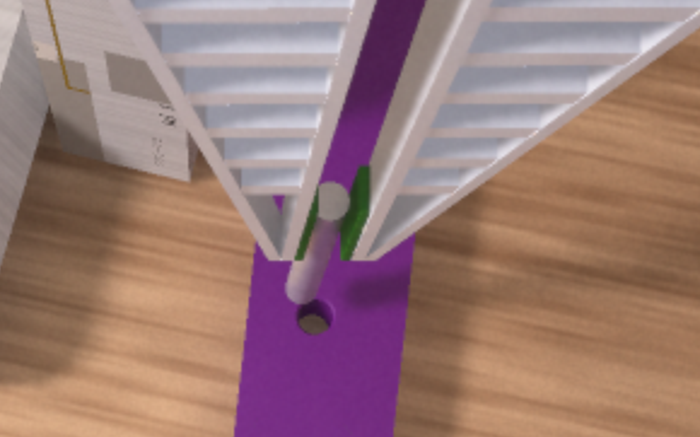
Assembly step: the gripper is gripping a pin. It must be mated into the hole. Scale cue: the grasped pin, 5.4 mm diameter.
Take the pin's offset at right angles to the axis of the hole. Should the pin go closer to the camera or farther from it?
Closer
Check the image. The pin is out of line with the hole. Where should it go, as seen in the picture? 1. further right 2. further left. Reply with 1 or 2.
1
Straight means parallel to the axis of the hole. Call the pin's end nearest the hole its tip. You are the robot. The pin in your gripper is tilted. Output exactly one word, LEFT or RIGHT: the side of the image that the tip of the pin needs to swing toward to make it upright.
RIGHT
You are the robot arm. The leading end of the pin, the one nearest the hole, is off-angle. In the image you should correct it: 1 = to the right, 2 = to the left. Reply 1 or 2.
1
